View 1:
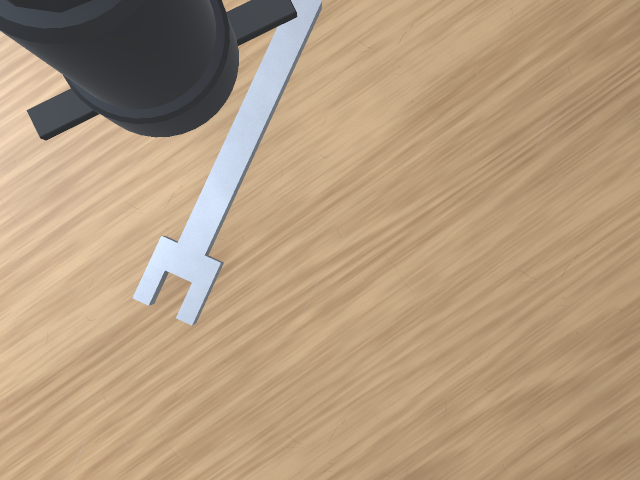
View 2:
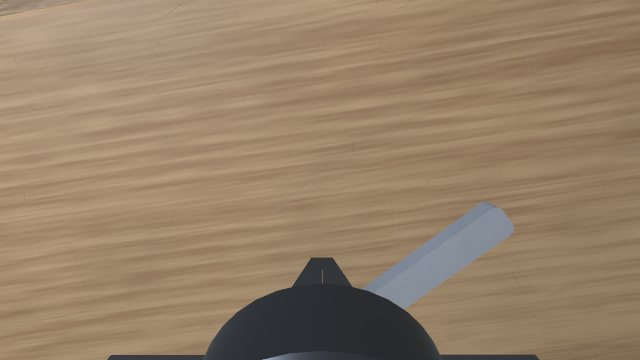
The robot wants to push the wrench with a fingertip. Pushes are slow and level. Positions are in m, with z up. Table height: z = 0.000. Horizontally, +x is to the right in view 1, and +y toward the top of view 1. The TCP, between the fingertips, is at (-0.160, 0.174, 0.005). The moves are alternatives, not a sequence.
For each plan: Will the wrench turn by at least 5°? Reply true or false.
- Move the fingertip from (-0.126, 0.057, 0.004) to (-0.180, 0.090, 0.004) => true
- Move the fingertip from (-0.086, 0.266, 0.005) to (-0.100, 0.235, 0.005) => false
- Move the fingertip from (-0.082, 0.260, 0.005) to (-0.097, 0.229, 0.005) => false
